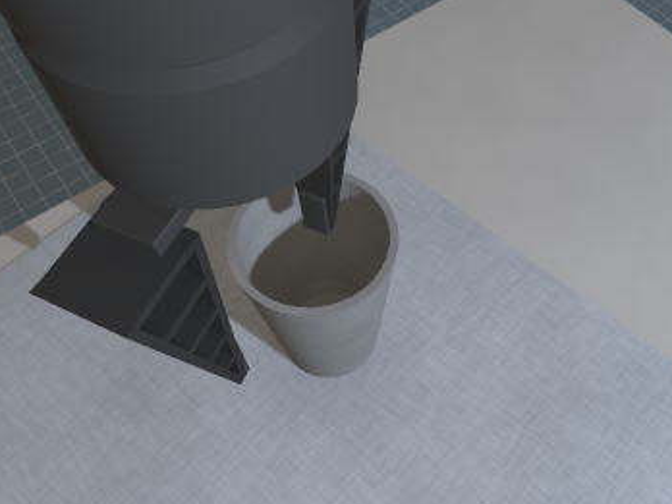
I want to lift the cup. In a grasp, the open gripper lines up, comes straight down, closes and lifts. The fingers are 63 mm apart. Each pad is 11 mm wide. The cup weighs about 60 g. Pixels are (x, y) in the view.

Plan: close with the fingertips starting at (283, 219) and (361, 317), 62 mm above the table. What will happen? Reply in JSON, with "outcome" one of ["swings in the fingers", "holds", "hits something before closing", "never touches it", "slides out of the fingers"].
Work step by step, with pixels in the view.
Way in: a finger hits the cup at (373, 279).
Answer: {"outcome": "hits something before closing"}
